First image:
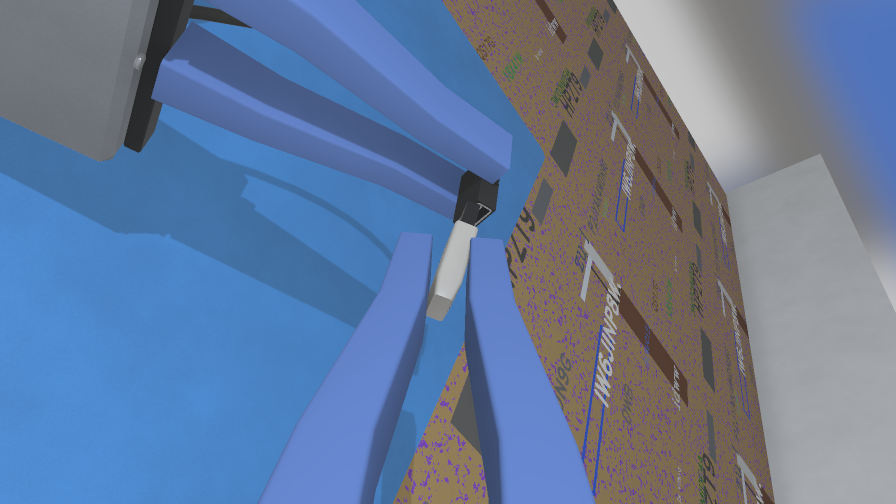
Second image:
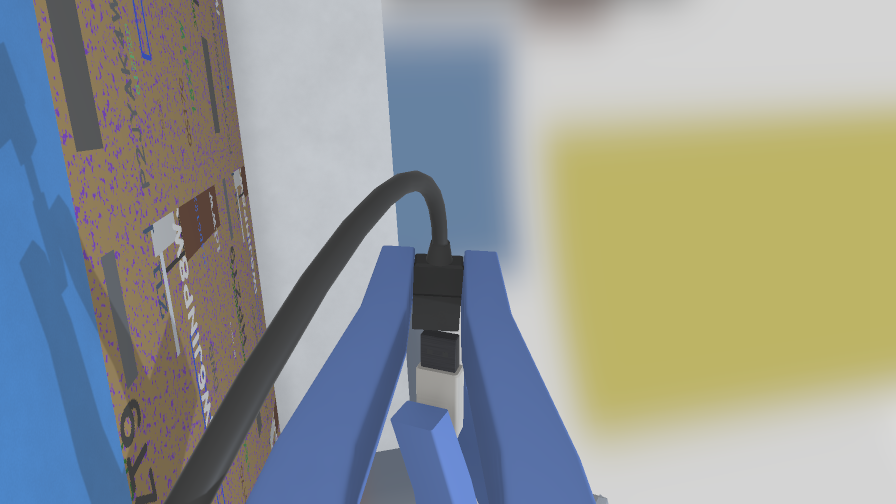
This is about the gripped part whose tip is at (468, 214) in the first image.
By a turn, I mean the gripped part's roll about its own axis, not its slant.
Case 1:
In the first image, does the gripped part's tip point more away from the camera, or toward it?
Away
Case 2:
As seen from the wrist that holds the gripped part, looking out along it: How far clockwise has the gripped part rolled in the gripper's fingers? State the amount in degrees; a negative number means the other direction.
13.6
